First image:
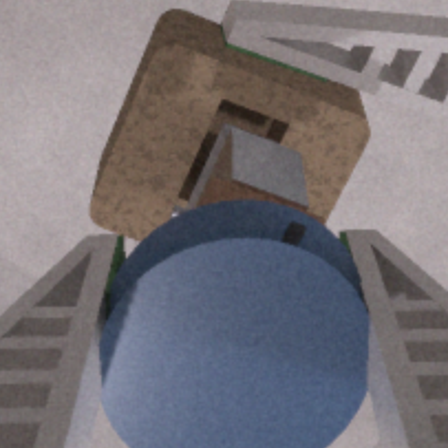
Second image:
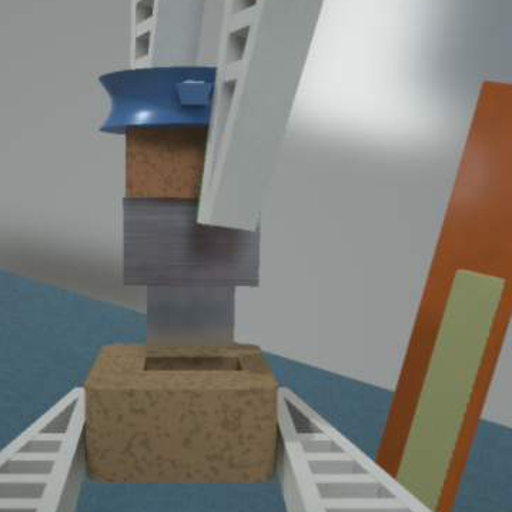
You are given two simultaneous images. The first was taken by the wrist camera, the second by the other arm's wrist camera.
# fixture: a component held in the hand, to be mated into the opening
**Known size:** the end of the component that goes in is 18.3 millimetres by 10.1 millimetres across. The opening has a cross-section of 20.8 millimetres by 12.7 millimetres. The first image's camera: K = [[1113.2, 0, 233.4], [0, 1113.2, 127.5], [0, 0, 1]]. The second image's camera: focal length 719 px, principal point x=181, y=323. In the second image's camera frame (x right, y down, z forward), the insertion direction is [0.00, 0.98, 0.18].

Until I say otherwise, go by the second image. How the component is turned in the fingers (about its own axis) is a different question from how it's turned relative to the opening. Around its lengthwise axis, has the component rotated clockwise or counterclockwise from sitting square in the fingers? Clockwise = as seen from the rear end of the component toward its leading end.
clockwise

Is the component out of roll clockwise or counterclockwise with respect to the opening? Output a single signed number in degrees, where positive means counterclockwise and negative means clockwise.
0
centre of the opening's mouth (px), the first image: x=232, y=161
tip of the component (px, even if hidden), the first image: x=231, y=175
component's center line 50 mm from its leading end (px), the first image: x=234, y=347
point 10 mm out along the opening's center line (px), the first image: x=233, y=188
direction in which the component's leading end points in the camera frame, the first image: [-0.01, -0.41, 0.91]
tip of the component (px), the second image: x=190, y=342
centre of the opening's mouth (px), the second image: x=192, y=363
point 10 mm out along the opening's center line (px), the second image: x=192, y=318
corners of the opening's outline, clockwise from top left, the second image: x=146, y=356, x=237, y=356, x=242, y=370, x=143, y=370
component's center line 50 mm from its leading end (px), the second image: x=192, y=103
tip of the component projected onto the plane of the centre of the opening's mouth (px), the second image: x=190, y=363
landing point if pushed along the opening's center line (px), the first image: x=230, y=163
